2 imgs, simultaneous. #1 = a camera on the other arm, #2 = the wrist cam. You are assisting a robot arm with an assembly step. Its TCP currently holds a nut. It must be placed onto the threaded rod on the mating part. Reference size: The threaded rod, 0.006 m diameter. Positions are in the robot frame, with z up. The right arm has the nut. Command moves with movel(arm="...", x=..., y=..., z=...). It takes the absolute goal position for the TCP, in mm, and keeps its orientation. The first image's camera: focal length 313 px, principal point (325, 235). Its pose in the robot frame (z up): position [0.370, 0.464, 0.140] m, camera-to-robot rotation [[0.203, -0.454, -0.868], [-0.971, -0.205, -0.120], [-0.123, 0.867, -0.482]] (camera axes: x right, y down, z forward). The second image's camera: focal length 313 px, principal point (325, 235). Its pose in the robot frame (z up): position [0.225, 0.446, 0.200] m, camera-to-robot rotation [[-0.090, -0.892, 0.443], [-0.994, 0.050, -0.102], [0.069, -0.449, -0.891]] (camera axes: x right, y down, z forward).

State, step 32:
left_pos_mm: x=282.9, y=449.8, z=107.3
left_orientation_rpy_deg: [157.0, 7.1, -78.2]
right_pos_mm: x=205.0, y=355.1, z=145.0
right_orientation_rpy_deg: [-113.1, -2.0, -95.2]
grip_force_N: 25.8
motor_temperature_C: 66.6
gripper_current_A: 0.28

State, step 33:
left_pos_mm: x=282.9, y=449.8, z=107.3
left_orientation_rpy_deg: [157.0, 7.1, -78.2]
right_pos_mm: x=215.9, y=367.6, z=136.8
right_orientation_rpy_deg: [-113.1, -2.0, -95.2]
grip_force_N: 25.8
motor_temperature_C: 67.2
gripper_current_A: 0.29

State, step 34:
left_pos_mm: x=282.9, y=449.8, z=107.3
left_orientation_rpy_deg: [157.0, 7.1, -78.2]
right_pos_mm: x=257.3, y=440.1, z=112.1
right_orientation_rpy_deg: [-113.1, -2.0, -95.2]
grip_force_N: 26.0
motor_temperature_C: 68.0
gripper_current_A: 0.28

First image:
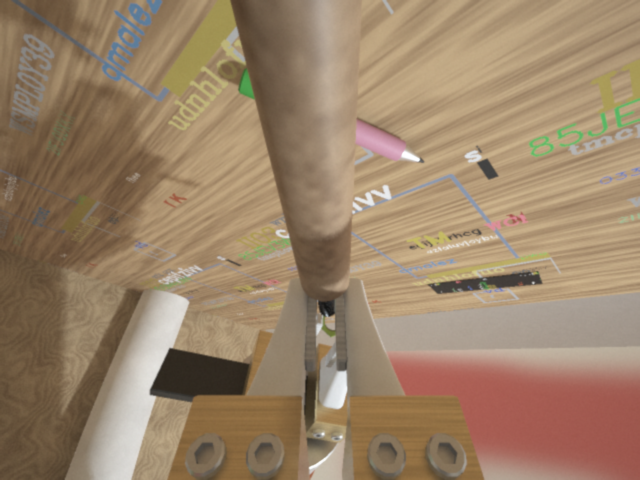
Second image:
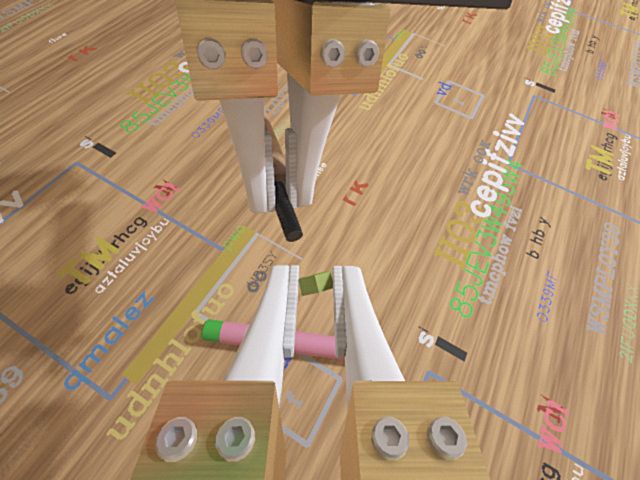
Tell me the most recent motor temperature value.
68.0 C
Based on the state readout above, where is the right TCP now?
x=257.3, y=440.1, z=112.1
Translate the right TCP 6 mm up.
movel(arm="right", x=257.3, y=440.1, z=118.1)
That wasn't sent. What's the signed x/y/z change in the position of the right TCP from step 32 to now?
x=52.3, y=85.0, z=-32.9
